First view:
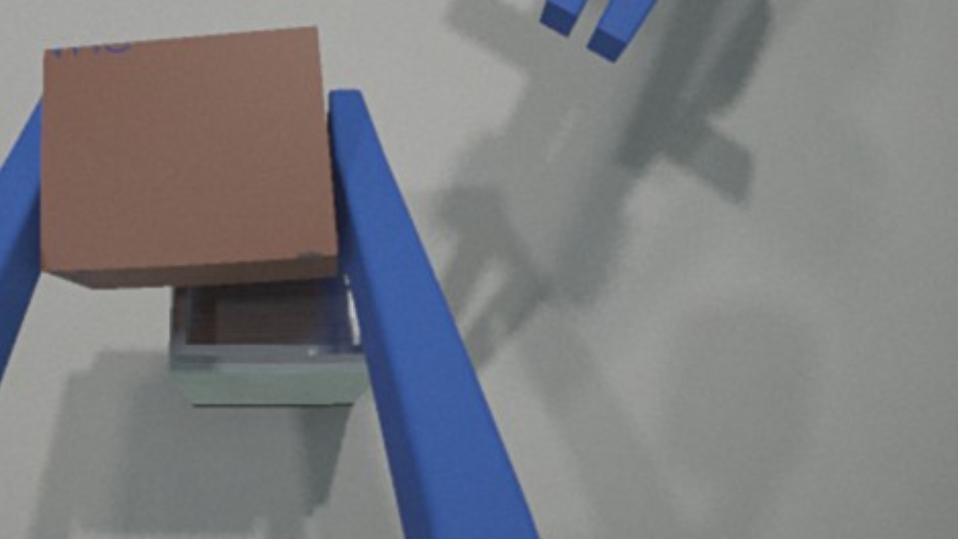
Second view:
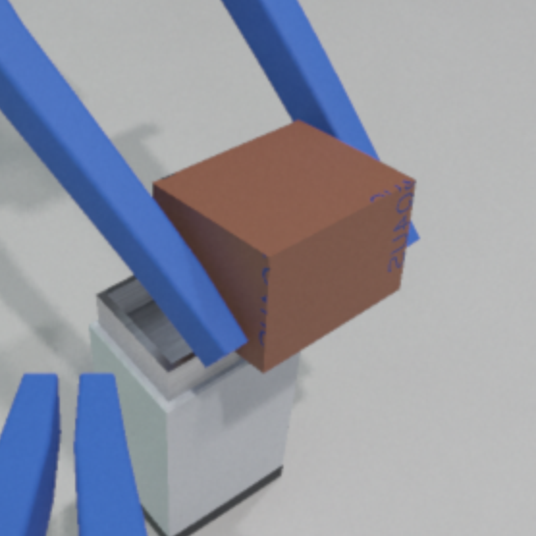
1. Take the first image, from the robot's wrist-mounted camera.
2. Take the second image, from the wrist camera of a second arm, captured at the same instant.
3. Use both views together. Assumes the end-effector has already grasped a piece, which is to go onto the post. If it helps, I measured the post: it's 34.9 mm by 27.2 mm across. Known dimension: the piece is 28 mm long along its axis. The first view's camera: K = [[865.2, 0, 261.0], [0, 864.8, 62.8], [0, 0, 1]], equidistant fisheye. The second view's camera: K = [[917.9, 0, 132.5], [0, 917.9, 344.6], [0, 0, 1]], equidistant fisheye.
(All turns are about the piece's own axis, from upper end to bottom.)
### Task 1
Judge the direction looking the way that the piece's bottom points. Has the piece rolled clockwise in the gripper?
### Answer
no
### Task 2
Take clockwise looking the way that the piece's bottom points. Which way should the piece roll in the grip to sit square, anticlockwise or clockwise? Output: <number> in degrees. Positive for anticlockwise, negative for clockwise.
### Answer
-3
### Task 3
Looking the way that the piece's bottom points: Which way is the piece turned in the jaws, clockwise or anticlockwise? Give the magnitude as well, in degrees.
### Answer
anticlockwise, 3 degrees
